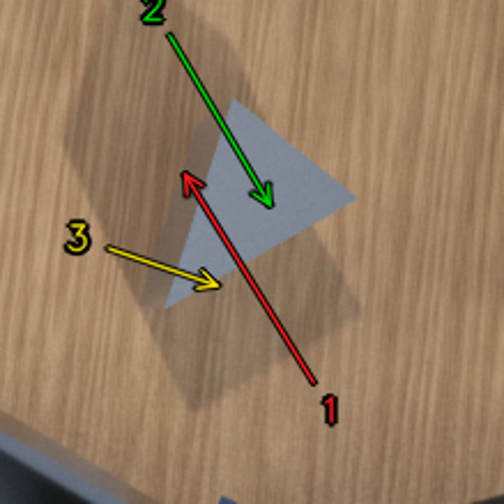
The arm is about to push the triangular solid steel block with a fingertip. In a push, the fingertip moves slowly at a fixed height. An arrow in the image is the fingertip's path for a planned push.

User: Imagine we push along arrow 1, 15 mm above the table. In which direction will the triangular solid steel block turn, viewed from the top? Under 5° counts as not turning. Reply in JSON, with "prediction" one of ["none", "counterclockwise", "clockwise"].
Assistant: {"prediction": "clockwise"}
